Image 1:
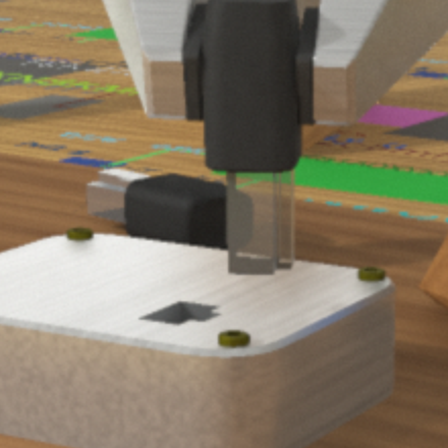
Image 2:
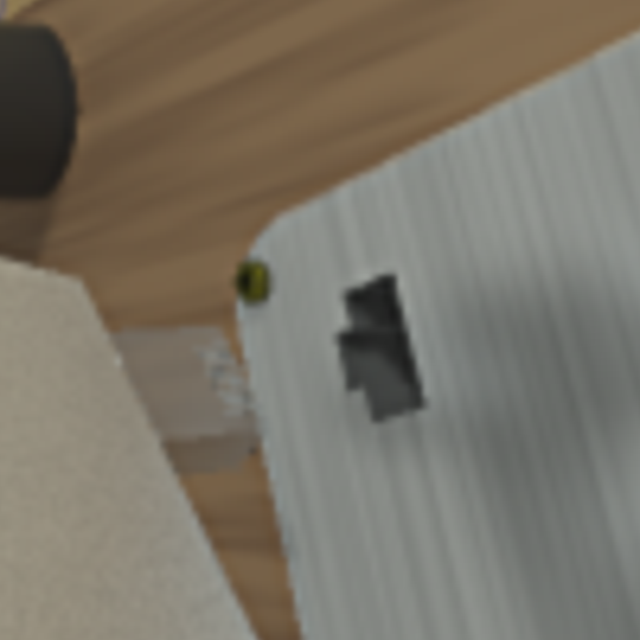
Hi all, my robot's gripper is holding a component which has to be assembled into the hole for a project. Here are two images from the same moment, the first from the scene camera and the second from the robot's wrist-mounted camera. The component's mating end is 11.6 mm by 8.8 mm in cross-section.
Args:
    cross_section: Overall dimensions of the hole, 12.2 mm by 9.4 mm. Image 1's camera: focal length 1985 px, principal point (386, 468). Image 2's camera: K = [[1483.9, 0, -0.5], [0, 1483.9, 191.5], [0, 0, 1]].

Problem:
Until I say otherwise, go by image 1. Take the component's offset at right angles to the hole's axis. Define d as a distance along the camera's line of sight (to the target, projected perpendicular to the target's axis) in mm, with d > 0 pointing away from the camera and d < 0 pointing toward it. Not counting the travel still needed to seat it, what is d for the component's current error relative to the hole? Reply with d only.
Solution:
-5.2
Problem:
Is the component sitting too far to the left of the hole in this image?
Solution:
No
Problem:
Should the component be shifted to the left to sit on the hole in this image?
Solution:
Yes
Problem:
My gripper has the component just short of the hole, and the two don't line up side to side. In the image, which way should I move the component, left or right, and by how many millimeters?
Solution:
Left, 11.1 mm
